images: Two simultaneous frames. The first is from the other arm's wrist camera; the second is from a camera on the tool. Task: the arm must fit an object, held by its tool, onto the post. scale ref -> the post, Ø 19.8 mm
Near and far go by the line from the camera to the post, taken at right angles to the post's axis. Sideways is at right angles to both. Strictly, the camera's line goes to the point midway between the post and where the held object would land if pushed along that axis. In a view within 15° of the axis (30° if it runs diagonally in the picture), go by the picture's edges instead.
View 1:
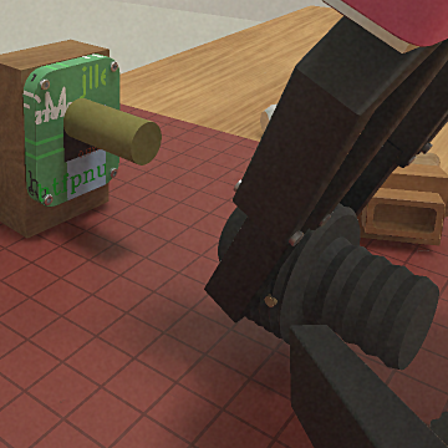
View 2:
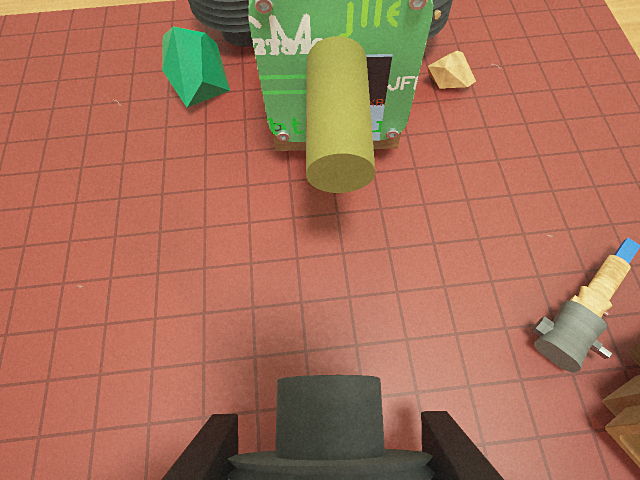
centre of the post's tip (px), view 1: (146, 143)
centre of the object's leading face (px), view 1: (239, 232)
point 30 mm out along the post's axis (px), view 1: (200, 164)
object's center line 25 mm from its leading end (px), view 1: (297, 263)
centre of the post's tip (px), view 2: (340, 174)
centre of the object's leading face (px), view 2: (328, 379)
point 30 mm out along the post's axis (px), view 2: (344, 272)
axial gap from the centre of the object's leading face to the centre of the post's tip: 53 mm
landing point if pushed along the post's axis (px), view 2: (325, 209)
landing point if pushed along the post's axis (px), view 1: (139, 187)
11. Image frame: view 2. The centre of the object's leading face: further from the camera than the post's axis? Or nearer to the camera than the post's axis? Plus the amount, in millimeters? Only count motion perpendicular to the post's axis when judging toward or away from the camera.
20 mm further
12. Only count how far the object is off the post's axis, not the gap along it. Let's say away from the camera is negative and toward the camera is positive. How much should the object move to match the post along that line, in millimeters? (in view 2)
+20 mm
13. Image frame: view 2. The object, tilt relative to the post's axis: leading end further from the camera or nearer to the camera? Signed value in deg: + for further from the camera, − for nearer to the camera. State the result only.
-4.3
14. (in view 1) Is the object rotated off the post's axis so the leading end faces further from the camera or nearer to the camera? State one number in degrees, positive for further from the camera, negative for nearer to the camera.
-2.4
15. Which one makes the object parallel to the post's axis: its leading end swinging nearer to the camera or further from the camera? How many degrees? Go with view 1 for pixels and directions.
2.4 degrees further
